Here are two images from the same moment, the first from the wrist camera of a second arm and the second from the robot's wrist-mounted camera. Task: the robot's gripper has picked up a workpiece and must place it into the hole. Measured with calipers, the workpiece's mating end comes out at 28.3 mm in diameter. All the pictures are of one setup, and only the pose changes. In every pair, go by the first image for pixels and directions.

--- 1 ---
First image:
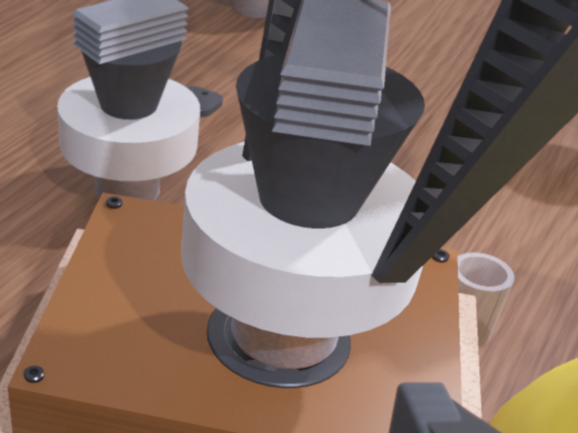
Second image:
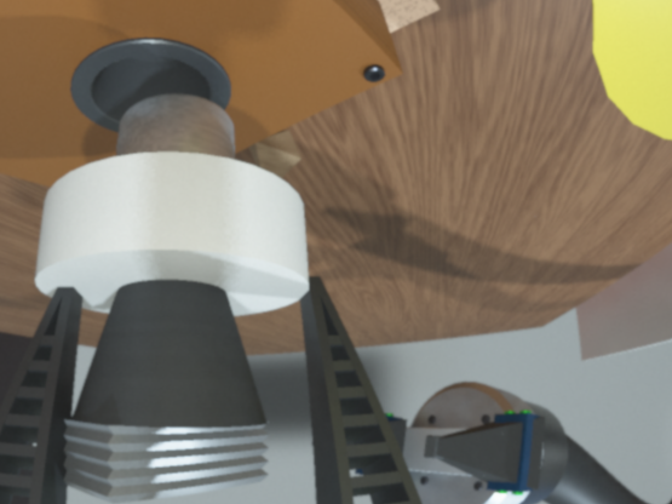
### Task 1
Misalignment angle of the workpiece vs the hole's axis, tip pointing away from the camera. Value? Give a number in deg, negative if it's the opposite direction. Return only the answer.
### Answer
-1
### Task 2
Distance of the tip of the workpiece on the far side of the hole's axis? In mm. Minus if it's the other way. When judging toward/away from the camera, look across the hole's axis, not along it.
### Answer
-7.4
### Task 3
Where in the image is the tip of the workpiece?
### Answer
(283, 333)
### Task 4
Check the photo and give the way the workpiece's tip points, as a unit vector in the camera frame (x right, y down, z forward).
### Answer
[-0.03, 0.74, 0.68]

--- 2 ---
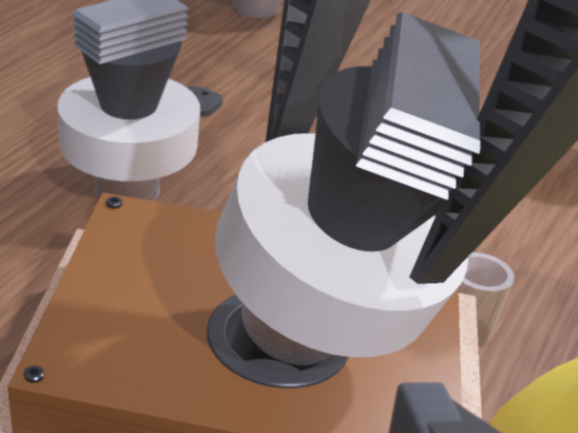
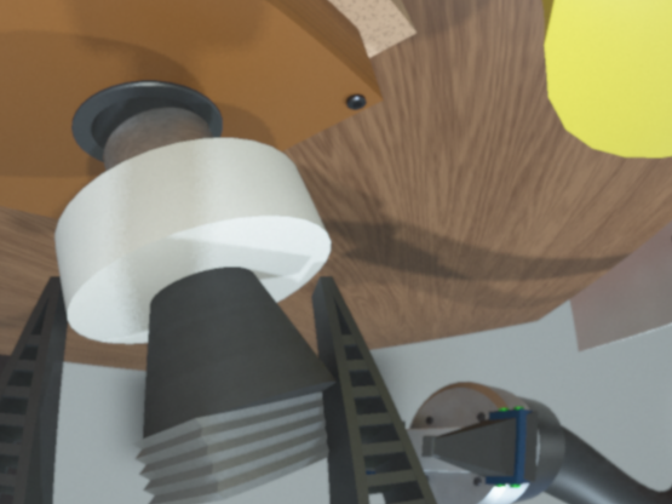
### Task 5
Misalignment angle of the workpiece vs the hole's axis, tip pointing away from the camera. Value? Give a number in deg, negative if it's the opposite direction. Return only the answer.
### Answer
5
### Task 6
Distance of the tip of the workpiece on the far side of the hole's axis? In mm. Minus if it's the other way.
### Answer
-1.3
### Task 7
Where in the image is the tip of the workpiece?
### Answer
(289, 325)
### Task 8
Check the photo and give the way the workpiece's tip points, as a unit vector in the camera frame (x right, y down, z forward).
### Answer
[-0.23, 0.60, 0.76]
